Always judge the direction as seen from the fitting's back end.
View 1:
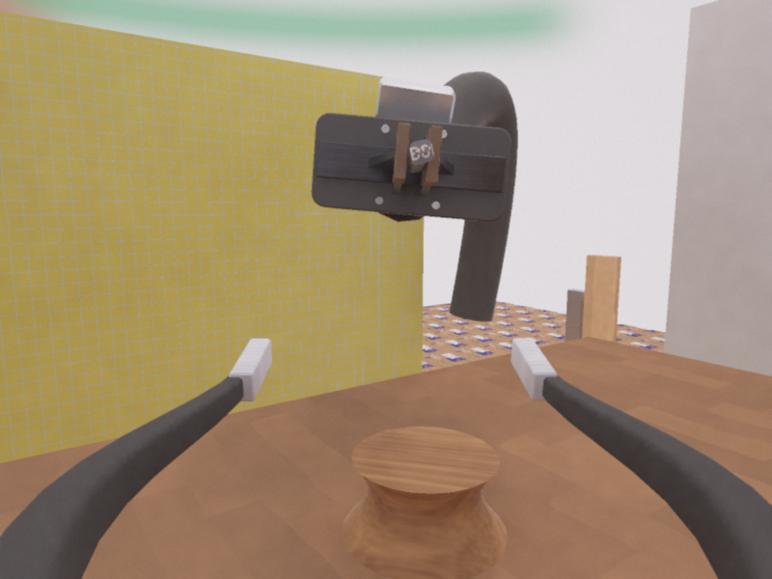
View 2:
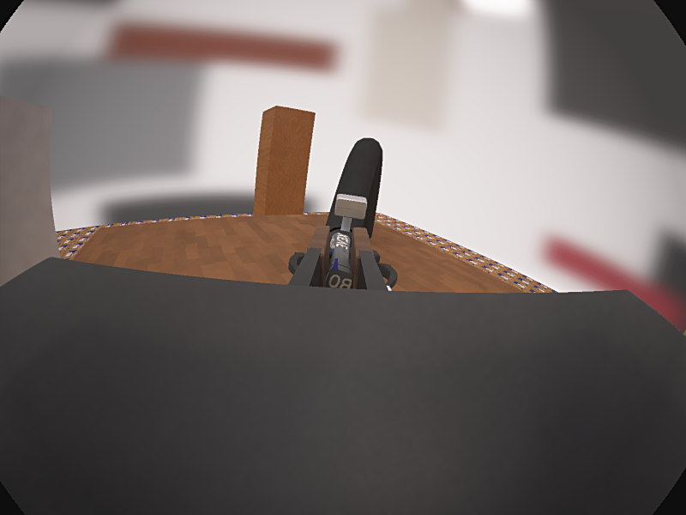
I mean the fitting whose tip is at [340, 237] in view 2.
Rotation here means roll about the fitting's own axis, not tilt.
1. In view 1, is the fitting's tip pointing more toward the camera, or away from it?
Toward
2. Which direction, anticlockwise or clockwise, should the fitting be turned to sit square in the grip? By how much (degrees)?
Anticlockwise, 17°
